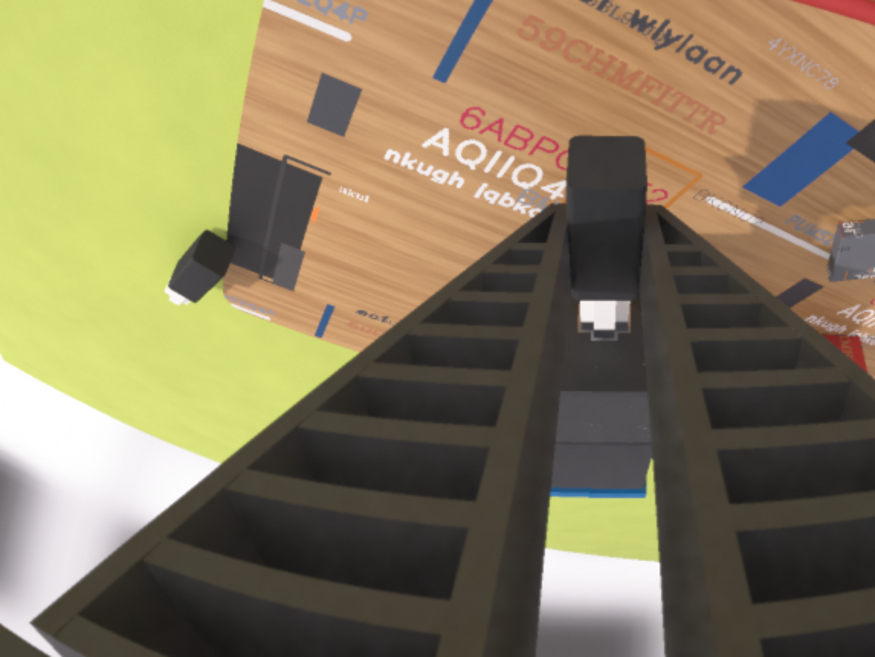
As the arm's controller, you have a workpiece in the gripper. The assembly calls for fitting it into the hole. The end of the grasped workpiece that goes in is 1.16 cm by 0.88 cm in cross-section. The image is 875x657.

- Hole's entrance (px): (604, 318)
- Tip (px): (604, 310)
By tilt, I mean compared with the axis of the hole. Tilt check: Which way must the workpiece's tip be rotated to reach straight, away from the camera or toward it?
The tip must be rotated 2° away from the camera.
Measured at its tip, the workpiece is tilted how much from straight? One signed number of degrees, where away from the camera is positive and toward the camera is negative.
-2°
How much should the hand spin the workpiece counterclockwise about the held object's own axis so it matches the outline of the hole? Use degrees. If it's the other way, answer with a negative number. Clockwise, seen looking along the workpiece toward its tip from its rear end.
0
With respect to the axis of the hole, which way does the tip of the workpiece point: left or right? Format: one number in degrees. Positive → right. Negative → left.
0
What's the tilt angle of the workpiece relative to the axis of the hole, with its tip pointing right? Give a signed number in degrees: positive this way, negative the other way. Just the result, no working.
0
